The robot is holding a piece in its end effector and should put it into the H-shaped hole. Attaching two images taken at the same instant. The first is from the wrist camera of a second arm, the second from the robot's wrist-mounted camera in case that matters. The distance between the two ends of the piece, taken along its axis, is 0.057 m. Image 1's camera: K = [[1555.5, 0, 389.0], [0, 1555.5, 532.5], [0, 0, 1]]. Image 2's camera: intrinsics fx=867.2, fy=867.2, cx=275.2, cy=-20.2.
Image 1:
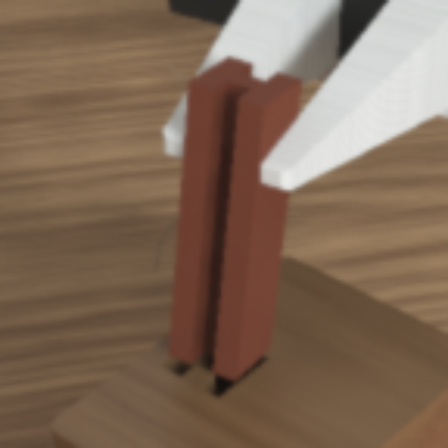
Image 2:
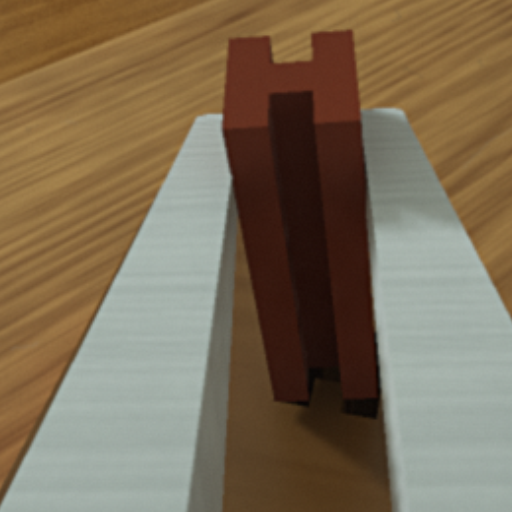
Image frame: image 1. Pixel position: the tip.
(220, 351)
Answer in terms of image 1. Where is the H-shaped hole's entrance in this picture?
(214, 362)
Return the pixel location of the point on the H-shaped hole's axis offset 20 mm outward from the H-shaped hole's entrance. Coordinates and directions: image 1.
(210, 282)
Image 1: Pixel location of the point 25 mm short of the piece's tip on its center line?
(230, 241)
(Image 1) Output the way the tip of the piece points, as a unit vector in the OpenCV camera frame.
[-0.15, 0.77, 0.62]
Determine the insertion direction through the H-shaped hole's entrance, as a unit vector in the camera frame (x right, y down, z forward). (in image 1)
[-0.04, 0.69, 0.72]
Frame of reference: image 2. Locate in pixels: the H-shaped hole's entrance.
(333, 366)
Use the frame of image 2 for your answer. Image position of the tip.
(324, 351)
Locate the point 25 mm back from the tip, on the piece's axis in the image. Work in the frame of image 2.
(311, 251)
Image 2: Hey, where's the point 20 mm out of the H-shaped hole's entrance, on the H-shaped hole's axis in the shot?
(331, 270)
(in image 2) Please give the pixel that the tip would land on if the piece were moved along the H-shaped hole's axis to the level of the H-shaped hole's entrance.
(324, 366)
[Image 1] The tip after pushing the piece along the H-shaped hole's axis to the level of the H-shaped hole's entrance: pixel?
(220, 364)
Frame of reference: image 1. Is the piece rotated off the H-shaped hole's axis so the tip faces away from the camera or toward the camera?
Toward
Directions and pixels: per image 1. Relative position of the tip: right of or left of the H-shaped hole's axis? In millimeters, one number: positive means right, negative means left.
+1.2
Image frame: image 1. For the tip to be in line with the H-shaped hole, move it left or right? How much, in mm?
Left, 1.2 mm
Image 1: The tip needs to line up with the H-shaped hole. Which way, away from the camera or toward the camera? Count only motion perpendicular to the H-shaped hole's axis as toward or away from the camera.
Away
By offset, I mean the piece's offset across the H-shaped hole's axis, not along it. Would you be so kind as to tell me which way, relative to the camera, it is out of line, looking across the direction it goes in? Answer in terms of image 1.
Toward the camera
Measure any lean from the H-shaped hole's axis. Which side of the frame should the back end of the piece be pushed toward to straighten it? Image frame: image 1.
Left
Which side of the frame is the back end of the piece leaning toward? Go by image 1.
Right
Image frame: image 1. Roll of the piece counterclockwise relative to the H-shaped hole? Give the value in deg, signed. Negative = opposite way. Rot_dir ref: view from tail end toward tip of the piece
+12
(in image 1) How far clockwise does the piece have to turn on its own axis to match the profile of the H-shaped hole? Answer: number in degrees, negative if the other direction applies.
+12
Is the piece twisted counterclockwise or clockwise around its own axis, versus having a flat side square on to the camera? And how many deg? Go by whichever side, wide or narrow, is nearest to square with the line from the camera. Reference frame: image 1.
Clockwise, 25 degrees
